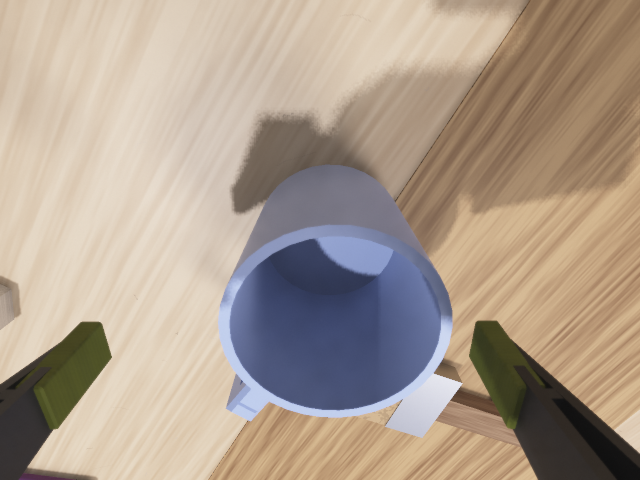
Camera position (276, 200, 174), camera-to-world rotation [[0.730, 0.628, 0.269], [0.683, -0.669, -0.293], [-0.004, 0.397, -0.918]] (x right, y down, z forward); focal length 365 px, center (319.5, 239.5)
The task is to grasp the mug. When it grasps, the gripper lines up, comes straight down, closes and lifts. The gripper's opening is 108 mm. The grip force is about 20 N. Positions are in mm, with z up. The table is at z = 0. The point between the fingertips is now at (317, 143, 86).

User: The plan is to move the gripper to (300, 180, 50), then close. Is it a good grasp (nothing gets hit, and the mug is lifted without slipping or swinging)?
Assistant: No.

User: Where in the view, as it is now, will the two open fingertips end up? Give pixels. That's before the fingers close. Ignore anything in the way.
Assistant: (176, 180) and (489, 178)

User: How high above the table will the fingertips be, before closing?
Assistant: 50 mm

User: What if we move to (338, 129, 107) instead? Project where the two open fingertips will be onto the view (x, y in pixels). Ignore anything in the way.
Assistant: (108, 462) and (507, 462)

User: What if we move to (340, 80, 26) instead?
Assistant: (147, 360) and (356, 359)
